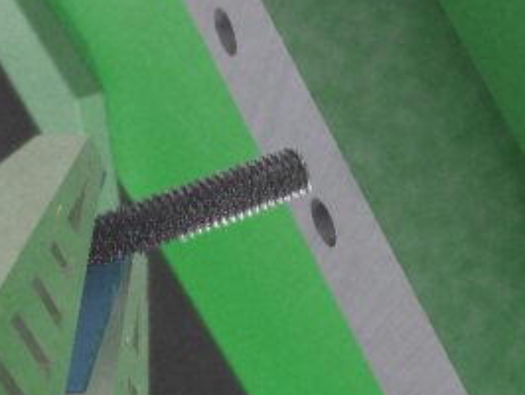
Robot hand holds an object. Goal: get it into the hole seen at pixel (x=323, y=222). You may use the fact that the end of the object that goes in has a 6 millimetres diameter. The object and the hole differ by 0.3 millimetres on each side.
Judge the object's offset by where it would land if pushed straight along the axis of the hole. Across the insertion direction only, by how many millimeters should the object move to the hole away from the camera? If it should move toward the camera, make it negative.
+11.1 mm
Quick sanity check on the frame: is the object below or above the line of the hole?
Above
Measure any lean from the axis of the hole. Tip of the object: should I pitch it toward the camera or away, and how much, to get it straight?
Away, 5°
